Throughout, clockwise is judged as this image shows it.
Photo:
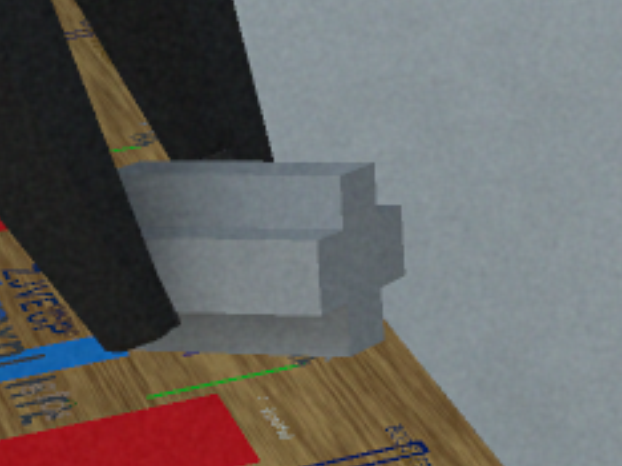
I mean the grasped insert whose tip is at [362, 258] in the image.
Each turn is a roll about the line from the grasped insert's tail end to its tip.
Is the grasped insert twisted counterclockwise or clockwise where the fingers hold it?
clockwise
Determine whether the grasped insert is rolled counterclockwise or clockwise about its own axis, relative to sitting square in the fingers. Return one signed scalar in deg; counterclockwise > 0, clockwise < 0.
-11
